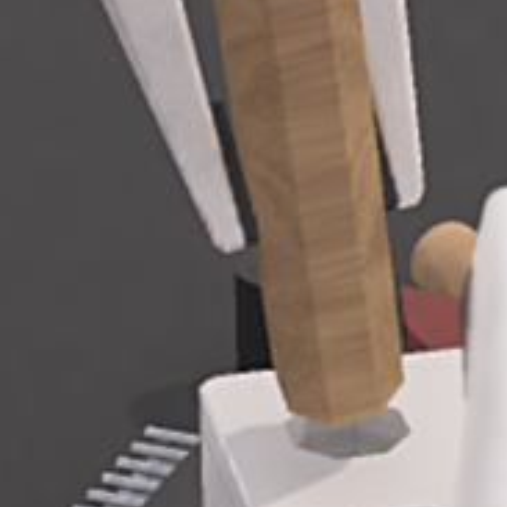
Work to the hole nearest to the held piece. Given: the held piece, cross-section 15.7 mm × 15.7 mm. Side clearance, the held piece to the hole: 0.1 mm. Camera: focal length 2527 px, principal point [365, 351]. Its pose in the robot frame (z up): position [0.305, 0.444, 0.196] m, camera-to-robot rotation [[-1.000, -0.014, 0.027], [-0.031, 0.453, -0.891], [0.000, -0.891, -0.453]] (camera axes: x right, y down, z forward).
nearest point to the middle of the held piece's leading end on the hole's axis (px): [347, 380]
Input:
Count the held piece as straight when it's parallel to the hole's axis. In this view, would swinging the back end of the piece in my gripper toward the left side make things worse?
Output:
Yes
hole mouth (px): [347, 427]
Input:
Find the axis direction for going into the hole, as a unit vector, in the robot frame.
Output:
[0.00, 0.00, -1.00]
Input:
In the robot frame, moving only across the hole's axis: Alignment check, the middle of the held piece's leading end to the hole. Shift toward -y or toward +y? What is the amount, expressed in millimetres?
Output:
-y, 1.2 mm
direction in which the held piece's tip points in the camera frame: [0.10, 0.74, 0.67]
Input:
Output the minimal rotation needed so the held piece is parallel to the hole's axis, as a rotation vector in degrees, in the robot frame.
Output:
[16, -5, 0]
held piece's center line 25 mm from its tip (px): [319, 237]
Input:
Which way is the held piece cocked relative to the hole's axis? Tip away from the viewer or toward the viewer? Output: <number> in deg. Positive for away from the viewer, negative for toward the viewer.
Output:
+15.4
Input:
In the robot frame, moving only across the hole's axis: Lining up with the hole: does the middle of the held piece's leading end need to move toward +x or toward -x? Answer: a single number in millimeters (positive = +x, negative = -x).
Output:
-0.8
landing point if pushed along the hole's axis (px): [341, 432]
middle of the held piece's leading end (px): [340, 384]
